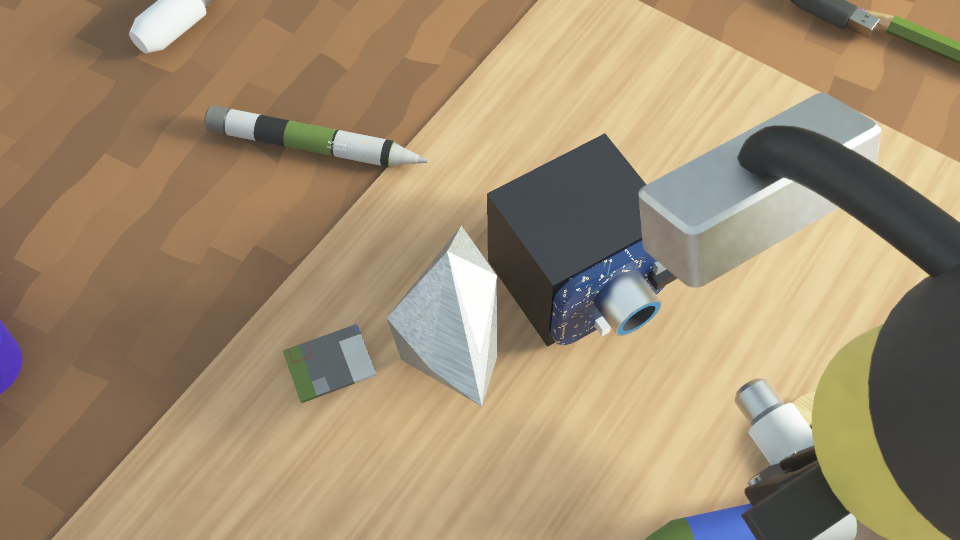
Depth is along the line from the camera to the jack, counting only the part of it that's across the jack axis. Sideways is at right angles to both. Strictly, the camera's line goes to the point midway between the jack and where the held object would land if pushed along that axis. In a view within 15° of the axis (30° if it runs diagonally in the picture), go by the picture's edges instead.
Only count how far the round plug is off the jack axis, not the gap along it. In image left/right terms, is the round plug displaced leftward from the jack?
No
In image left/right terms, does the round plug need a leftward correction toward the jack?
Yes
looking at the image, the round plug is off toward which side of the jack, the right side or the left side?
the right side
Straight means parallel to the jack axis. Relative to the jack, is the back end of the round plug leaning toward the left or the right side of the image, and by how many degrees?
Toward the left side, 2.3 degrees
